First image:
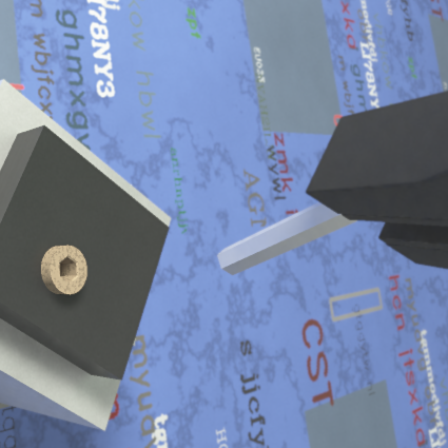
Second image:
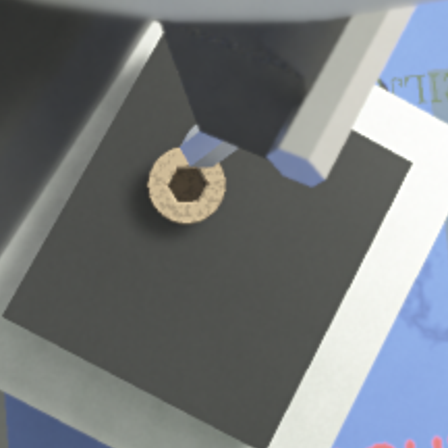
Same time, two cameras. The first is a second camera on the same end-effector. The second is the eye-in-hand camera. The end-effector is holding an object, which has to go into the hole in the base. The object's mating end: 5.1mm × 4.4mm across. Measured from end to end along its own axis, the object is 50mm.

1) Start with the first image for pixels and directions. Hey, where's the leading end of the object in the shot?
(227, 262)

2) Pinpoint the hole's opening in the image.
(69, 269)

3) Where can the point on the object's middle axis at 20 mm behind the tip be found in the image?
(315, 221)

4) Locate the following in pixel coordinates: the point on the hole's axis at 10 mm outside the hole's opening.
(97, 268)

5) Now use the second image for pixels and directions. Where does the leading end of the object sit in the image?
(199, 149)

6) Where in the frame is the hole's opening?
(187, 184)

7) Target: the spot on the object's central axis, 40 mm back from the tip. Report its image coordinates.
(344, 37)

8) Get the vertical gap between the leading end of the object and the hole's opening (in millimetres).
44.5 mm

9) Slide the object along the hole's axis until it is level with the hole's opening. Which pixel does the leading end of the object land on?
(189, 181)

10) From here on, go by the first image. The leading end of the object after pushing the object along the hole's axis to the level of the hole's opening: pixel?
(67, 267)

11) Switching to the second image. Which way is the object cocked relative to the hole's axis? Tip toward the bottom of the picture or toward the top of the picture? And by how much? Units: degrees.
Down, 9°

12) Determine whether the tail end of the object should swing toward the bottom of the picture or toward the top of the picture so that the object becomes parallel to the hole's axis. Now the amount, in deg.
Down, 9°

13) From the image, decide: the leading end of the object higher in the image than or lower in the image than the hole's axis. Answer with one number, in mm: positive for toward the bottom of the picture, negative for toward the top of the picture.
-0.4

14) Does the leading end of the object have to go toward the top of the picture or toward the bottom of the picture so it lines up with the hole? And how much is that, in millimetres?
Down, 0.4 mm

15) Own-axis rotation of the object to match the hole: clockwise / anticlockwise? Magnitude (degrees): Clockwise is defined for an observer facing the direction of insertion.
Anticlockwise, 3°

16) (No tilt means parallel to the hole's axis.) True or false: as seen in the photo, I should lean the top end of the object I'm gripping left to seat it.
True

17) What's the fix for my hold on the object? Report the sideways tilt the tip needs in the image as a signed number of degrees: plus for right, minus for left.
17°
